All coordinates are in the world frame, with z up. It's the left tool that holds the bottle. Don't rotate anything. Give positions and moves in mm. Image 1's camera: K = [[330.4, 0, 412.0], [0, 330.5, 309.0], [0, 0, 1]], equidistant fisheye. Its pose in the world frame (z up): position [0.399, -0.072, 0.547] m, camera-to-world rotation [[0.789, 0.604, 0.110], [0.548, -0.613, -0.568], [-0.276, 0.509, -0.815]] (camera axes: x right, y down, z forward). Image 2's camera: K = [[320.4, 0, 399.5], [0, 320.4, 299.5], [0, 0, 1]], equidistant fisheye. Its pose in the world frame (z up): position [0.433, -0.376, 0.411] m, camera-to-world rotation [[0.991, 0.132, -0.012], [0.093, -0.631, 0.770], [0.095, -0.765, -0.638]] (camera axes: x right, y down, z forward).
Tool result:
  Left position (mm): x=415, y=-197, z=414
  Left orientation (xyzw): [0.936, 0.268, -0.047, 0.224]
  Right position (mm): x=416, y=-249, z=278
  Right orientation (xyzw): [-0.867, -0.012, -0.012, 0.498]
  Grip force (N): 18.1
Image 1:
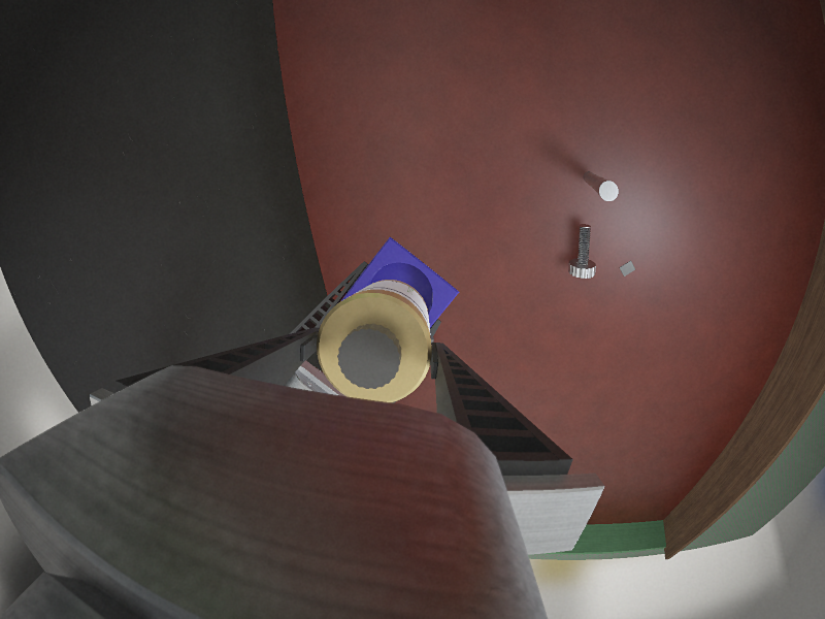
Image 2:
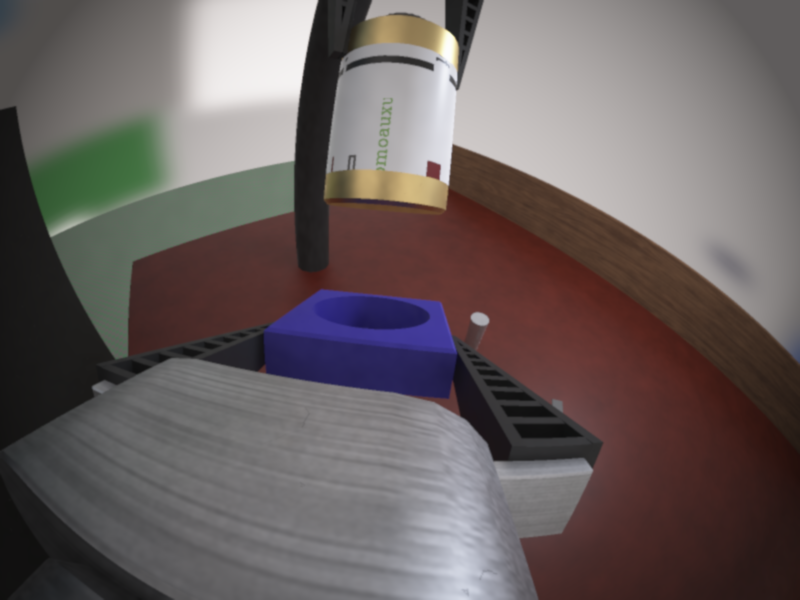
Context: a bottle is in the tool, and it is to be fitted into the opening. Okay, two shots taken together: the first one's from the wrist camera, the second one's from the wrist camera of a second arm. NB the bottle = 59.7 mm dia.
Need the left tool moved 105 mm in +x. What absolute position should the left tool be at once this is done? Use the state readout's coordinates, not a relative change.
x=520, y=-197, z=414
